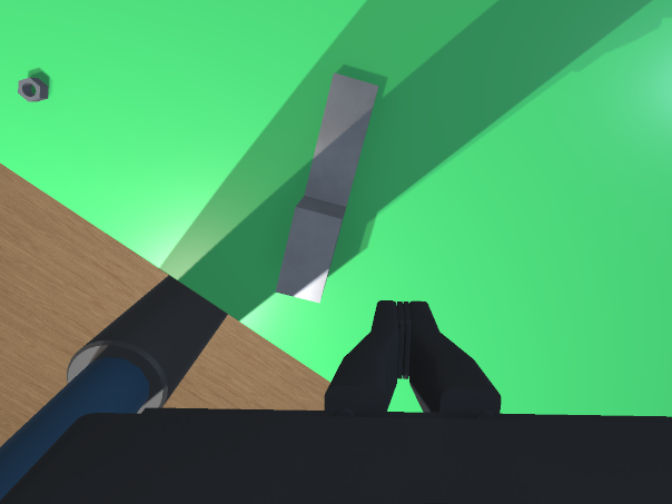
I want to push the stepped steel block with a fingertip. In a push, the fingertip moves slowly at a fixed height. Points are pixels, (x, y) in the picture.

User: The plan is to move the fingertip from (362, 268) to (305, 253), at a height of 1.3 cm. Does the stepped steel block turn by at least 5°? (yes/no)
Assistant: yes
